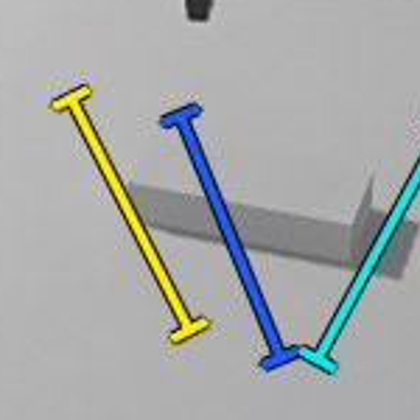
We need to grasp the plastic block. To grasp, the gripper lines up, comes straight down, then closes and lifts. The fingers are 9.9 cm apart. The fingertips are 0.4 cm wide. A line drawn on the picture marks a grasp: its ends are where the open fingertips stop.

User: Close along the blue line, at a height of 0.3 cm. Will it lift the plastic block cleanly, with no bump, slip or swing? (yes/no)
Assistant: yes
